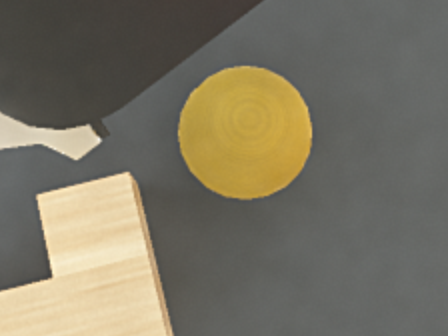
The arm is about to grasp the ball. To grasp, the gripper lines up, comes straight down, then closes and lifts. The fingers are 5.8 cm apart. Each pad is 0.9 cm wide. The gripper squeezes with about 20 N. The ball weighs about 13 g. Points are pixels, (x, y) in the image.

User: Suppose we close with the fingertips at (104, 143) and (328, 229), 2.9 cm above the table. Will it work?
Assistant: No
